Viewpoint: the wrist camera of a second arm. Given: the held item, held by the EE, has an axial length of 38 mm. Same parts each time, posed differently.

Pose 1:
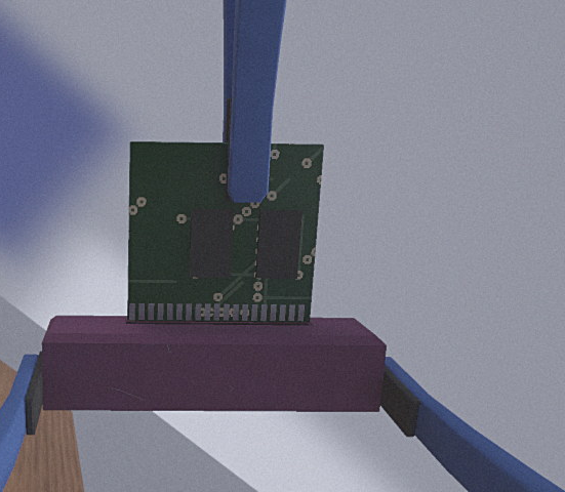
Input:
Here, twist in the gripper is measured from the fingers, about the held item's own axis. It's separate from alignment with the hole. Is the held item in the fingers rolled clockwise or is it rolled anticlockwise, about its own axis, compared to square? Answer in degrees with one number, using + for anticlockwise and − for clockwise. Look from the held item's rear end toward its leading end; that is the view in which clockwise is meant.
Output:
0
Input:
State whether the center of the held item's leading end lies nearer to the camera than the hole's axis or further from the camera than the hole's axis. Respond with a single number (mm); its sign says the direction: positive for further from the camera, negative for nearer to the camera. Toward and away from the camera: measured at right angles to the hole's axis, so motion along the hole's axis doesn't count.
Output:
0.0
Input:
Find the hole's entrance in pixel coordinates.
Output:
[218, 322]
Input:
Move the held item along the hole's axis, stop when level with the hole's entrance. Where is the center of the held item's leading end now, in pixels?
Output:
[218, 322]

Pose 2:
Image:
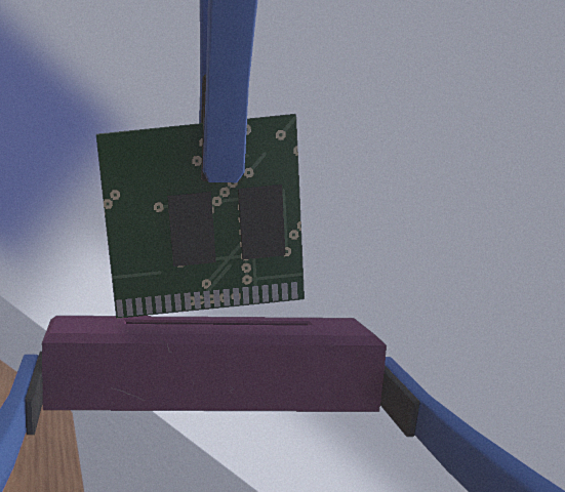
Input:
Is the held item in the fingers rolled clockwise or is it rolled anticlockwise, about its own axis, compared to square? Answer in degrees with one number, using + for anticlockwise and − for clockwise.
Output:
0
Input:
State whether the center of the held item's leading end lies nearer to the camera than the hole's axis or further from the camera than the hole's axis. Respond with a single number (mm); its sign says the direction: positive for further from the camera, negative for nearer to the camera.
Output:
-3.7
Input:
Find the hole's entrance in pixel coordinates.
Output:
[218, 322]
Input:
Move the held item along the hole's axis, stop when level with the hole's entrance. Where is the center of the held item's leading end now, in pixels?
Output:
[208, 327]

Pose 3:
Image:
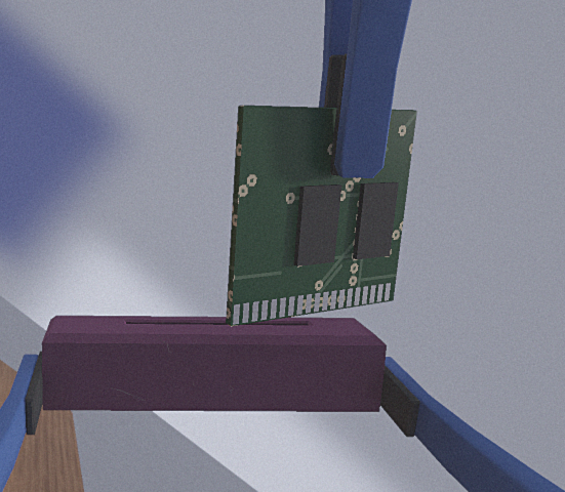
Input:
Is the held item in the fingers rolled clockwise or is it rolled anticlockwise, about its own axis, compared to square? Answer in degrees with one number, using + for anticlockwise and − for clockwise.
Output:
23
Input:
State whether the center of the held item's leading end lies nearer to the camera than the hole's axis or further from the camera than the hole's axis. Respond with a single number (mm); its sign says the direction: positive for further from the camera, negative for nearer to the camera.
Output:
-8.9
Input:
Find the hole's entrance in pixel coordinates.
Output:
[218, 322]
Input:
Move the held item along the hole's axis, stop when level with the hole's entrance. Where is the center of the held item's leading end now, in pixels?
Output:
[312, 346]

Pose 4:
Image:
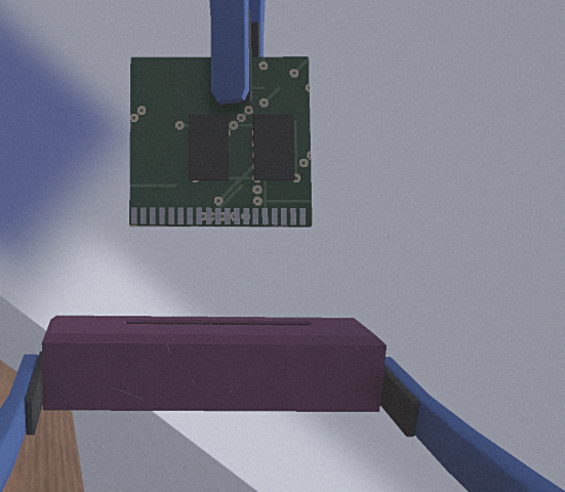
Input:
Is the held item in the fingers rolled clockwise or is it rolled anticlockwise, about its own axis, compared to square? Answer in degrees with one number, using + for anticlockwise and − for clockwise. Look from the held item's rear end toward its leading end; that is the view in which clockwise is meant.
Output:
27
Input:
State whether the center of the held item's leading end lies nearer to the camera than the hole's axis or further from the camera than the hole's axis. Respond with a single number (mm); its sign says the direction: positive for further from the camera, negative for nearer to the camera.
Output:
4.4
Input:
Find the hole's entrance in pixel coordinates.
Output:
[218, 322]
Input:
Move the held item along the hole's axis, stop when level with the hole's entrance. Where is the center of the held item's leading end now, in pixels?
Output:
[215, 315]

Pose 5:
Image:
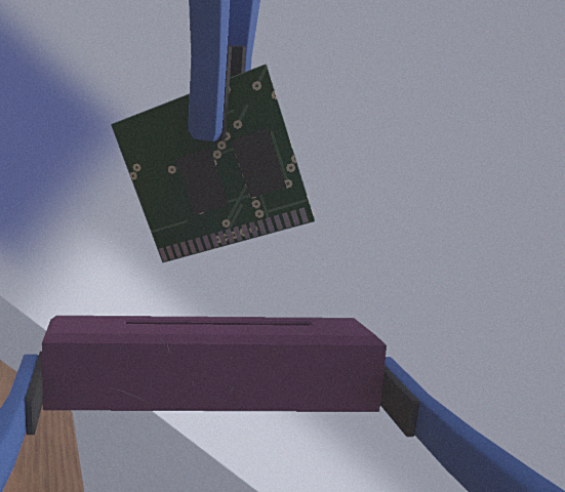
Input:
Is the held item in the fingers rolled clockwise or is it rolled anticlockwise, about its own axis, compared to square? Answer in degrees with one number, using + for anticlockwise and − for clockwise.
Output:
22
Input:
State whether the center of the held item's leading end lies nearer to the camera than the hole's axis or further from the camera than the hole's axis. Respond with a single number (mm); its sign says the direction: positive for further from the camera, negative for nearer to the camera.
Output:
22.2
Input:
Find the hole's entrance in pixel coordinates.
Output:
[218, 322]
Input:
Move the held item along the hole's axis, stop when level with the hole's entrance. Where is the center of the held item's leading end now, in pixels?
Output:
[232, 295]

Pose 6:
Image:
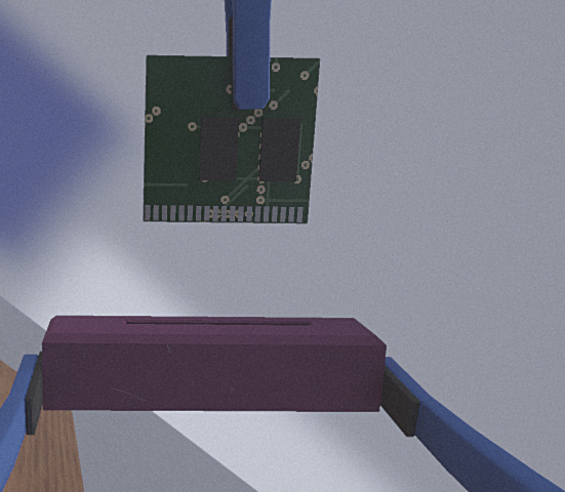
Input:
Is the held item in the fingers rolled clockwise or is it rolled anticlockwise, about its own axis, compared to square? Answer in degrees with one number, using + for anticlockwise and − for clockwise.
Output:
0
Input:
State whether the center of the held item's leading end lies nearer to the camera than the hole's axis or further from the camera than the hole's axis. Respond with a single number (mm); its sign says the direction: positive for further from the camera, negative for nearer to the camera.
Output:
17.3
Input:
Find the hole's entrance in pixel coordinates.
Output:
[218, 322]
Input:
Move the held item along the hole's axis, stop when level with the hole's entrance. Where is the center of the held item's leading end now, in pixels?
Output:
[221, 299]

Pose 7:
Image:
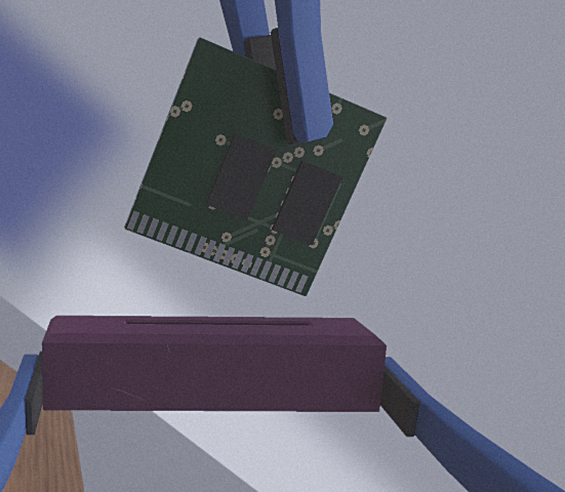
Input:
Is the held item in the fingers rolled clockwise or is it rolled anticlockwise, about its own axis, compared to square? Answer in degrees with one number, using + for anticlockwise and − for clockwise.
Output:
-23
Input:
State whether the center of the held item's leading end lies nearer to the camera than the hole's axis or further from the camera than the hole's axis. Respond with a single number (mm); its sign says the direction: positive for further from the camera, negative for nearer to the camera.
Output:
-7.8
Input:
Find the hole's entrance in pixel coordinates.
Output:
[218, 322]
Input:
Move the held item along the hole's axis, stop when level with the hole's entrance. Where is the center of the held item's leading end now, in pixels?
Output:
[213, 334]

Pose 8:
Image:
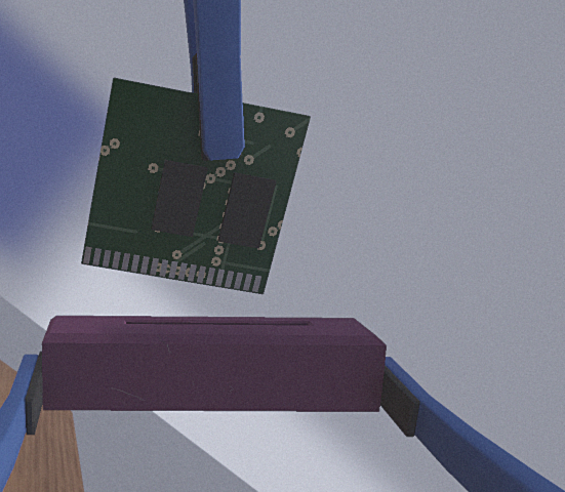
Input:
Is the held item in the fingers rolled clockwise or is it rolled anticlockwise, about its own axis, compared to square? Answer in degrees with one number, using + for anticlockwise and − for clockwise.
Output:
1
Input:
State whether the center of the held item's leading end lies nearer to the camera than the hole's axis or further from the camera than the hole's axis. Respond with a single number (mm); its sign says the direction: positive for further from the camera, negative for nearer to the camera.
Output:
-2.0
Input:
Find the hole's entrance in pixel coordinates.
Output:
[218, 322]
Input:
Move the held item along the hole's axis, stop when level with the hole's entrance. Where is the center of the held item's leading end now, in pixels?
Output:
[171, 322]
